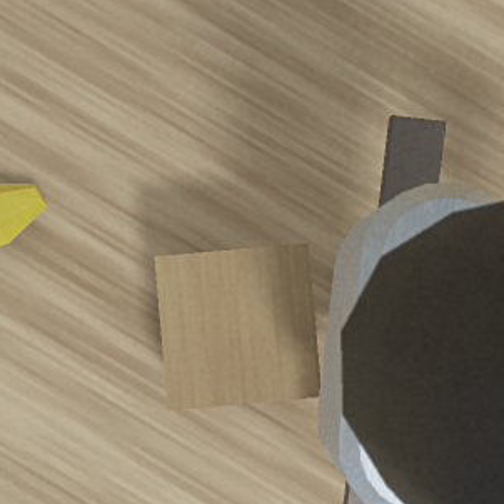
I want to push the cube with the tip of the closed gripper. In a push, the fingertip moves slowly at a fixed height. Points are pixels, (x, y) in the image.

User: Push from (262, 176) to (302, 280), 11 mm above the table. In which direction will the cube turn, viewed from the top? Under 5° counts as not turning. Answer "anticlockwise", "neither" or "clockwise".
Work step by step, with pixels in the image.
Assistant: In the image, it goes mostly down.
The center of mass is at (237, 325).
The push's line passes right of the center of mass.
Pushing down, right of the center of mass, turns it clockwise.
Answer: clockwise
